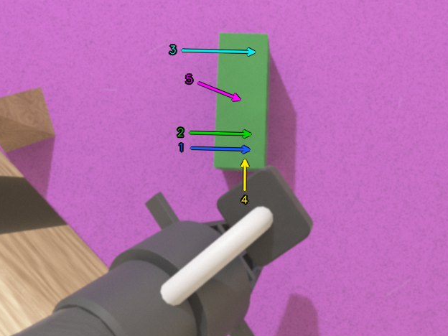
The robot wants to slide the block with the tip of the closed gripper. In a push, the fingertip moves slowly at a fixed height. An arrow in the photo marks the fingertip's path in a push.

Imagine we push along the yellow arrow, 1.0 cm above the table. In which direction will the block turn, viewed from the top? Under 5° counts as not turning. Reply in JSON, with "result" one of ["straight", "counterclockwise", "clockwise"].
{"result": "straight"}
